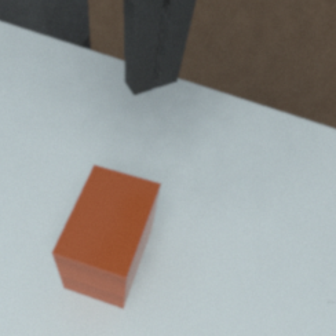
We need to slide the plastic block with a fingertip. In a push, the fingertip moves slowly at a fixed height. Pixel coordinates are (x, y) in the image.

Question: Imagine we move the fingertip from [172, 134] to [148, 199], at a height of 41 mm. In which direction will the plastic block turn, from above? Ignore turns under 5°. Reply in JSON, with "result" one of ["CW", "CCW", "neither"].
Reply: {"result": "CW"}
